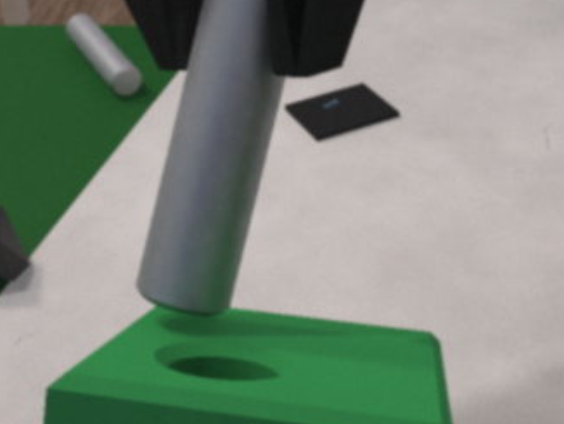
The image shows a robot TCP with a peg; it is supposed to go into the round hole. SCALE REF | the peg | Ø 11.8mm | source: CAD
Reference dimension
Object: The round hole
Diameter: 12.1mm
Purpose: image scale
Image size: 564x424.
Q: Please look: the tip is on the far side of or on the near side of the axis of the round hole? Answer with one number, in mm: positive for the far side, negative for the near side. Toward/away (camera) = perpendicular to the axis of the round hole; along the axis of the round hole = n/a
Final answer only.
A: 14.3
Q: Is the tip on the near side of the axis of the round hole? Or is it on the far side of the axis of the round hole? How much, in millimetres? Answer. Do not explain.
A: Far side, 14.3 mm
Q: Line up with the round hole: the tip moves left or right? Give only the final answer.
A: Right
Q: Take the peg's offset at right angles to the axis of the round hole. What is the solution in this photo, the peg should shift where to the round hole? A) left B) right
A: B
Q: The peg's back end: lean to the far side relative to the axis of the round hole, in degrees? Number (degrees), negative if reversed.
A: -3
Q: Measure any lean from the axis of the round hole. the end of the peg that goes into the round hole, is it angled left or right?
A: left
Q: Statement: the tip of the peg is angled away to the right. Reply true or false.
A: false
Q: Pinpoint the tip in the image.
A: (181, 301)
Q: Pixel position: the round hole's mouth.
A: (223, 359)
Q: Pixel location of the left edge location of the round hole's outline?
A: (166, 355)
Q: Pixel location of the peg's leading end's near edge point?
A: (179, 312)
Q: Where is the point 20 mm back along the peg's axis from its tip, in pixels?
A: (220, 141)
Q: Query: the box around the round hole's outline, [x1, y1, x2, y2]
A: [167, 344, 280, 376]
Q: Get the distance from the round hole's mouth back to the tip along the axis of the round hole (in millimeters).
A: 2.7 mm
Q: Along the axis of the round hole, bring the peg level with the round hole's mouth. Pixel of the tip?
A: (179, 324)
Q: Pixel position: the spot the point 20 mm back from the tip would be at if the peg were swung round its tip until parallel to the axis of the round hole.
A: (195, 137)
